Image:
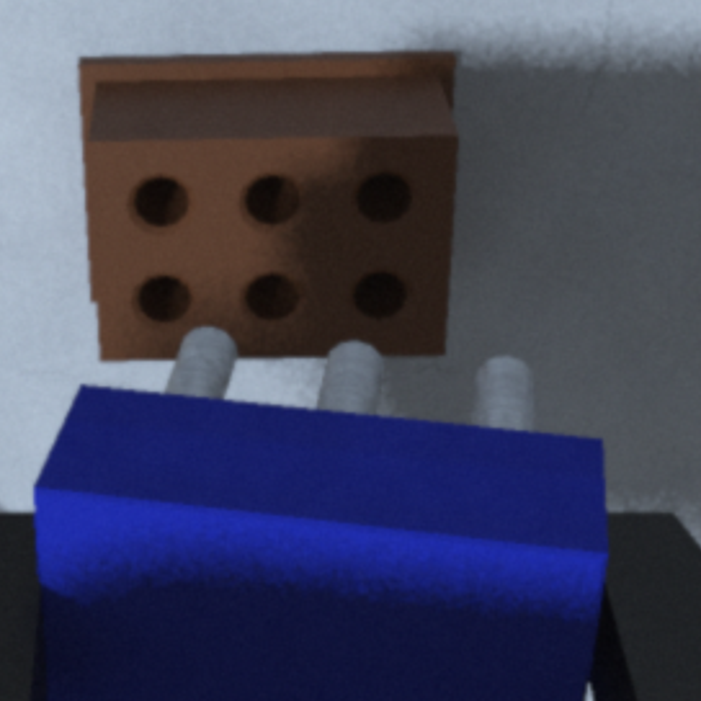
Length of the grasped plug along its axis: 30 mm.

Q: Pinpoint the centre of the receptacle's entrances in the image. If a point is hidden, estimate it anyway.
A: (272, 252)
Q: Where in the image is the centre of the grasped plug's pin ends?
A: (351, 428)
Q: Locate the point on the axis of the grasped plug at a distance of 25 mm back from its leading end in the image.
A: (313, 626)
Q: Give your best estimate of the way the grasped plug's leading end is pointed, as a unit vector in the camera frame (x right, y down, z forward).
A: [0.19, -0.47, 0.86]
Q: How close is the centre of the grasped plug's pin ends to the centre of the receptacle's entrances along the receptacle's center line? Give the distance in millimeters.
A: 46.1 mm
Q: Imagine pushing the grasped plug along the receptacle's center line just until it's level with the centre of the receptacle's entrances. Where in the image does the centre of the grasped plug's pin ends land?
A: (314, 189)
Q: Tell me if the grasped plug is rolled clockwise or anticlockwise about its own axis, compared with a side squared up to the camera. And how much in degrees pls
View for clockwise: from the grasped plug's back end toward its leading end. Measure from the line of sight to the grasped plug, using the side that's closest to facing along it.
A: anticlockwise, 6 degrees
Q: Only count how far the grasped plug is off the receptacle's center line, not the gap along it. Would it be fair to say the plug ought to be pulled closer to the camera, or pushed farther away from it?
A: pushed
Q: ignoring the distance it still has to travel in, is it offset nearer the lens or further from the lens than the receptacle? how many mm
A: nearer the lens, 6.9 mm
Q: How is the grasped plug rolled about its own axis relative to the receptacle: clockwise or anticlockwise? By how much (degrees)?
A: clockwise, 1 degree
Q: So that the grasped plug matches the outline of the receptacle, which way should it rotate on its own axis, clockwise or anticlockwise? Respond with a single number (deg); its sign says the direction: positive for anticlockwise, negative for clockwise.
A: 1
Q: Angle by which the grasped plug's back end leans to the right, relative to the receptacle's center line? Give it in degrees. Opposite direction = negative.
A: -11
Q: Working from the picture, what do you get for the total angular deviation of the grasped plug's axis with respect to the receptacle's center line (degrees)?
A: 11 degrees
